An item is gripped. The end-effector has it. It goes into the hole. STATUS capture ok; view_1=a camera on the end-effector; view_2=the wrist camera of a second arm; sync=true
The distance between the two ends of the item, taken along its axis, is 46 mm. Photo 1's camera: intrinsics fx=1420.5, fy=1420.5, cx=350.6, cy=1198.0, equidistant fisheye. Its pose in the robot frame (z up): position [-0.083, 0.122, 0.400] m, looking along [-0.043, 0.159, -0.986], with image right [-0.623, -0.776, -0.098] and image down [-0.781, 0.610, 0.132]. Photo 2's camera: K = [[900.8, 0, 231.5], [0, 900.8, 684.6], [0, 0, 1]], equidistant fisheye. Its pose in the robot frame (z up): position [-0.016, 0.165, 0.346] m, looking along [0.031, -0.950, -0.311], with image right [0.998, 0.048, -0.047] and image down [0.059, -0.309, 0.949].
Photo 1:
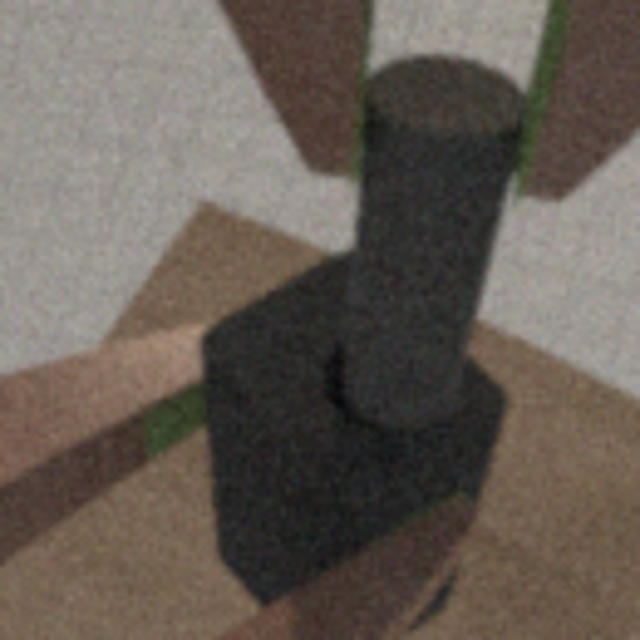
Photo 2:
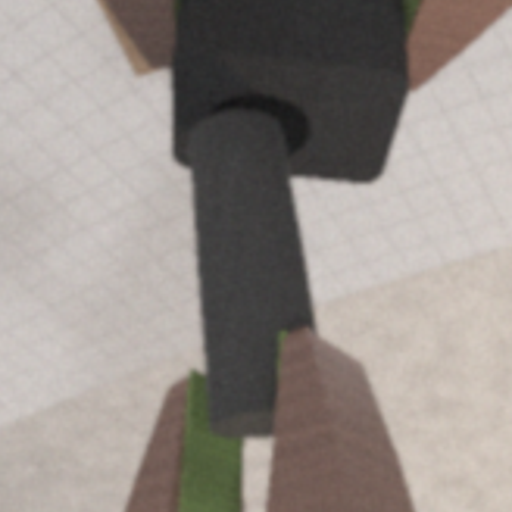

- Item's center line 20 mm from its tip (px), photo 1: (418, 273)
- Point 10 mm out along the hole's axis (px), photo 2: (254, 178)
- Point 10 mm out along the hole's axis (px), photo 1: (392, 337)
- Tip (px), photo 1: (400, 391)
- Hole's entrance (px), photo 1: (386, 380)
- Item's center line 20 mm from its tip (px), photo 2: (249, 251)
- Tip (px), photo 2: (234, 134)

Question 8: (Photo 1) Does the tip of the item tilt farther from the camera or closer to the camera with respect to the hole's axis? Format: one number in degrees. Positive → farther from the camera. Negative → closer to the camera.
-13
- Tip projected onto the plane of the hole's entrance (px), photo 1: (398, 399)
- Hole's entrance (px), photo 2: (257, 129)
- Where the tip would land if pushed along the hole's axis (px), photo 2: (235, 125)
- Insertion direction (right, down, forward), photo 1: [-0.05, -0.01, 1.00]

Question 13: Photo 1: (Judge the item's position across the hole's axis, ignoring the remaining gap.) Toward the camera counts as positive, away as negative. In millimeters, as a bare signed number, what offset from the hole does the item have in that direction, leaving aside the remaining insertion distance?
3

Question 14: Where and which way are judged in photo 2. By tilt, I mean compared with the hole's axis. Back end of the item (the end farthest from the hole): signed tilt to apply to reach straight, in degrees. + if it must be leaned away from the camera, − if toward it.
-10°

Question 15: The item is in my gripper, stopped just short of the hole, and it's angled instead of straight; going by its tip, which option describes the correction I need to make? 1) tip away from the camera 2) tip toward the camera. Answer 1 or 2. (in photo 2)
1
